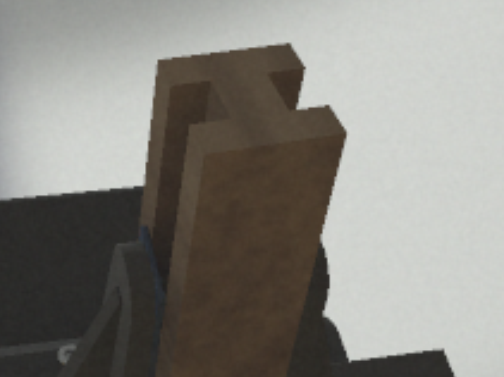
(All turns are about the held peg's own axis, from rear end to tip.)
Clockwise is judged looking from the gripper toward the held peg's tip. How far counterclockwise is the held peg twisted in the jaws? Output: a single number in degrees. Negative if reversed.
-5
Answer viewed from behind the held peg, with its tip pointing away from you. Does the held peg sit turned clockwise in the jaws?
yes
